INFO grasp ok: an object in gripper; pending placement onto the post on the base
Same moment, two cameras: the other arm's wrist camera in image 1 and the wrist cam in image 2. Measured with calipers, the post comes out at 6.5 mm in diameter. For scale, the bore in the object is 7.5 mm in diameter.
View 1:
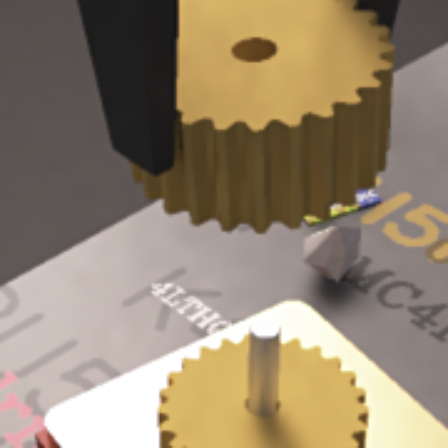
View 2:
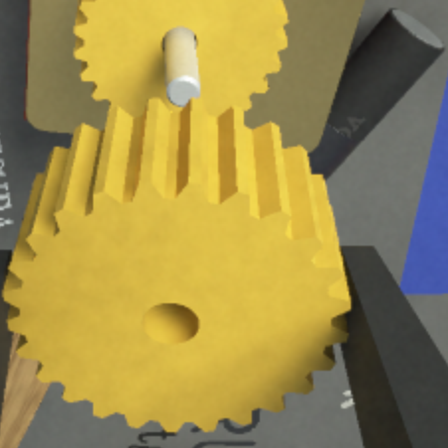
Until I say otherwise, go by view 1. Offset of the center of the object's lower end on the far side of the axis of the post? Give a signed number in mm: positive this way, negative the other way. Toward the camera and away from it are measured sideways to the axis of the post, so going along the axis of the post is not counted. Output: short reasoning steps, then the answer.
View 1: leading end at [257, 150], post at [265, 327]
View 2: leading end at [175, 230], post at [183, 93]
Let g be the gap along the axis, d the offset away from view 1's camera, and s the offset to the right in view 1
s ≈ -2.3 mm
In view 1 it looks 30.7 mm out along the axis: 0.75 g + 0.67 d = 30.7
In view 2 it looks 20.1 mm out along the axis: 0.48 g - 0.56 d + 0.68 s = 20.1
Solving: g = 42.8 mm, d = -2.0 mm
Answer: -2.0

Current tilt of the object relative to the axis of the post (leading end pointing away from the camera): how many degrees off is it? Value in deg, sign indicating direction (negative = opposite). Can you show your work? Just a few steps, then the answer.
Leading end at [257, 150]
20 mm back along its center line: [254, 49]
If it were straight, that would be at [260, 47]
The difference has a component of 2.5 px toward the camera
At about 3.06 px/mm, that's 2.5 / 3.06 = 0.8 mm
Its tail end leans asin(0.8 / 20) = 2° that way, so its leading end points away from the camera
Answer: 2

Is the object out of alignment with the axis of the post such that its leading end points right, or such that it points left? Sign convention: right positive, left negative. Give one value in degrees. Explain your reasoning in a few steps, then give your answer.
Leading end at [257, 150]
20 mm back along its center line: [254, 49]
If it were straight, that would be at [260, 47]
The difference has a component of 5.8 px left
At about 6.15 px/mm, that's 5.8 / 6.15 = 0.9 mm
Its tail end leans asin(0.9 / 20) = 3° that way, so its leading end points right
Answer: 3

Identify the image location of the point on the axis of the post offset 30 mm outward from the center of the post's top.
[269, 205]

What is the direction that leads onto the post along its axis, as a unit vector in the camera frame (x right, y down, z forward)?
[0.02, 0.73, 0.68]

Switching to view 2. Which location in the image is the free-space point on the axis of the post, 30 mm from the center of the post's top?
[191, 182]

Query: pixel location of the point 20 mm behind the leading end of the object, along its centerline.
[170, 323]

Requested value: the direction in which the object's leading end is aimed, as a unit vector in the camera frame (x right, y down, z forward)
[0.14, -0.63, 0.76]

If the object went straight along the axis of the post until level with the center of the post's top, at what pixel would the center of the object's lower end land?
[167, 92]

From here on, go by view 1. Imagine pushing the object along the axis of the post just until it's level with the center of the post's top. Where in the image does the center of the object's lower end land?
[253, 333]
